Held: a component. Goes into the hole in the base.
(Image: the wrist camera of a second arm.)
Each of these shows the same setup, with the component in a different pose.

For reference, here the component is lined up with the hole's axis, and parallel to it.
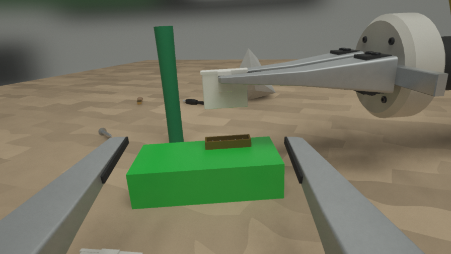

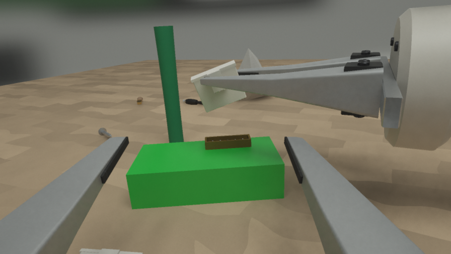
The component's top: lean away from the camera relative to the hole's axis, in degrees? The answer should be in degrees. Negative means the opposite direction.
-8
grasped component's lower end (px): (225, 103)
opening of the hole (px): (227, 138)
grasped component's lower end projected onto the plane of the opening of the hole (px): (227, 136)
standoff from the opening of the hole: 28 mm

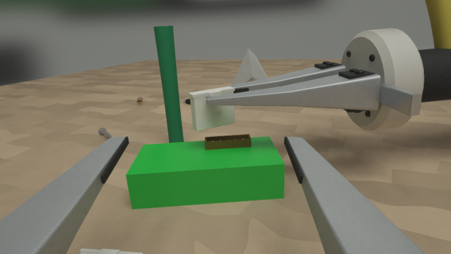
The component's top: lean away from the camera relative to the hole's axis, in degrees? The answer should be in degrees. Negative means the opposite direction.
0
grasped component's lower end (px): (214, 125)
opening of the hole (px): (227, 138)
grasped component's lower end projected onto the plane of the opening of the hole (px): (215, 138)
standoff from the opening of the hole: 11 mm
